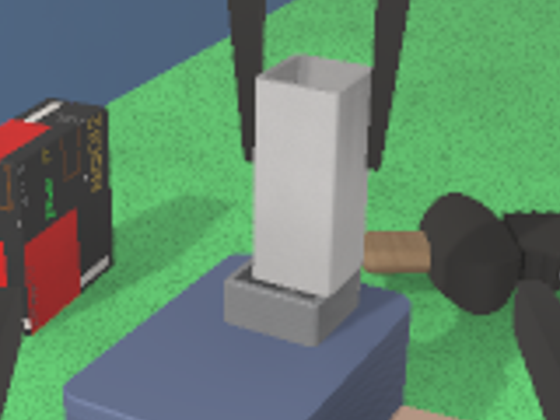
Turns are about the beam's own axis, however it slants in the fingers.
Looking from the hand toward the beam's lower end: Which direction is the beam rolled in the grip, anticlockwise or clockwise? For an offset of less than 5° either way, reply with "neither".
Clockwise
